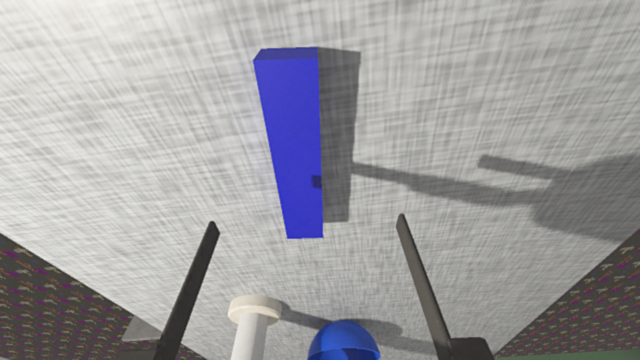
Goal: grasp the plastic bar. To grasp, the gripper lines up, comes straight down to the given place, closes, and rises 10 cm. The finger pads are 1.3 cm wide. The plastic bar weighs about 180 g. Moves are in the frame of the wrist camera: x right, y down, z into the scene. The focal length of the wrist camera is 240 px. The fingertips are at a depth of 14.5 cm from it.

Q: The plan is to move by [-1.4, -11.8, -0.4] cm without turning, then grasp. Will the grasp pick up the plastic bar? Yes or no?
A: No

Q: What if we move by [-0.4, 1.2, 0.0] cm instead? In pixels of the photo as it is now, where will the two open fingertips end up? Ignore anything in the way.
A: [211, 246] and [389, 239]

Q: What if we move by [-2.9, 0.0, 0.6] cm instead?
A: [175, 224] and [346, 218]

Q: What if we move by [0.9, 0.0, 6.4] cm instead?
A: [259, 212] and [383, 207]

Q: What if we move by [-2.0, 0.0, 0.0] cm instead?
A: [185, 226] and [362, 219]
